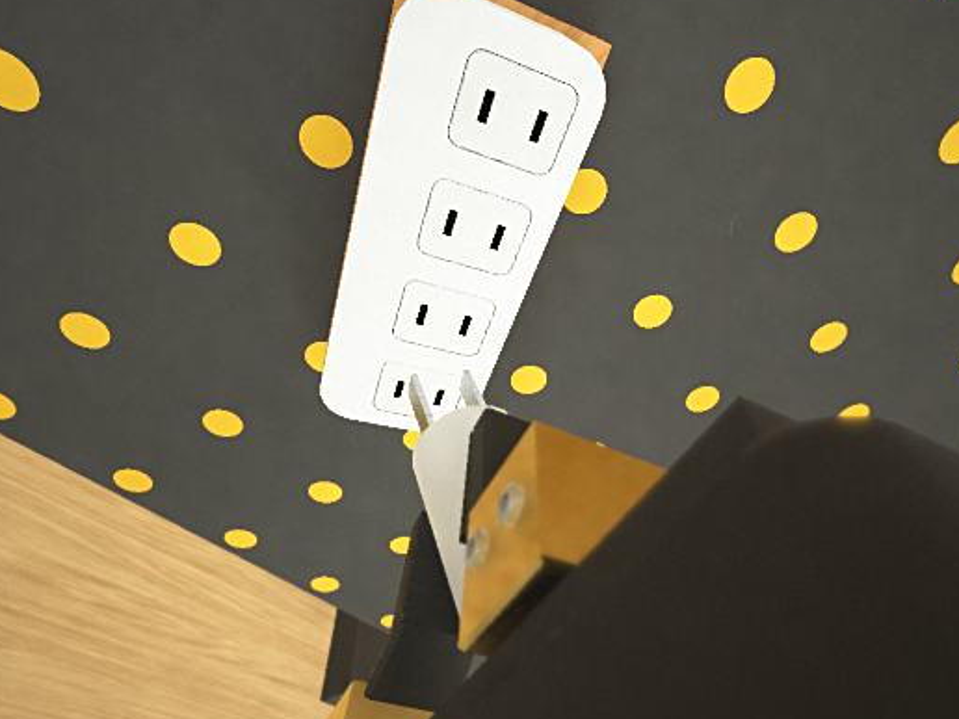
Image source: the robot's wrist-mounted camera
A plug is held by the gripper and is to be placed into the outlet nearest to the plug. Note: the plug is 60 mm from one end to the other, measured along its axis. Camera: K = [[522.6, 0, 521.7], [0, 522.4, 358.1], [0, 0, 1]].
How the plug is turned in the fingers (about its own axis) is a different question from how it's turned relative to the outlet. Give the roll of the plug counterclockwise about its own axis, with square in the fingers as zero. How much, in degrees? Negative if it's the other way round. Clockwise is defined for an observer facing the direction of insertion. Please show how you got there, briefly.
Across its tip, its midline runs from [408, 383] to [466, 378]
Square in the fingers, that would run from [410, 378] to [464, 383]
So it's rolled about 13° counterclockwise
So: 13
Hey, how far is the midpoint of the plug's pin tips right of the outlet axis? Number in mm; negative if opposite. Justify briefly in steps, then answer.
Tip at [438, 380], outlet at [443, 320]
Gap along the axis ≈ 30.0 mm
Pushed straight in, it lands at [441, 313]
Its miss has a component of 2.9 px left
Scale that way ≈ 3.56 px/mm
Offset = 2.9 / 3.56 = 0.8 mm
So: -0.8
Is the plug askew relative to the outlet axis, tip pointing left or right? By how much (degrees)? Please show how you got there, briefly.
Tip at [438, 380]
20 mm back along its center line: [464, 443]
If it were straight, that would be at [435, 442]
The difference has a component of 28.7 px right
At about 4.81 px/mm, that's 28.7 / 4.81 = 6.0 mm
Its rear end leans asin(6.0 / 20) = 17° that way, so its tip points left
So: Left, 17°
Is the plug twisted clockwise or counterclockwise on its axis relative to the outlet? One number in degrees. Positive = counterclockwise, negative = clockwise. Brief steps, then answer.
Across its tip, its midline runs from [408, 383] to [466, 378]
Matched to the outlet, that would run from [409, 380] to [465, 381]
So it's rolled about 7° counterclockwise
So: 7
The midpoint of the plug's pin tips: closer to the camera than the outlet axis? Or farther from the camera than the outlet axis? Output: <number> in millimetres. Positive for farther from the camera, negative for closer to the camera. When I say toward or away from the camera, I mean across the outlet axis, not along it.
-2.4
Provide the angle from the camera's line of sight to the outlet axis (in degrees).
33°
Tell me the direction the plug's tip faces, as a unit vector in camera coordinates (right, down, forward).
[-0.38, -0.64, 0.67]
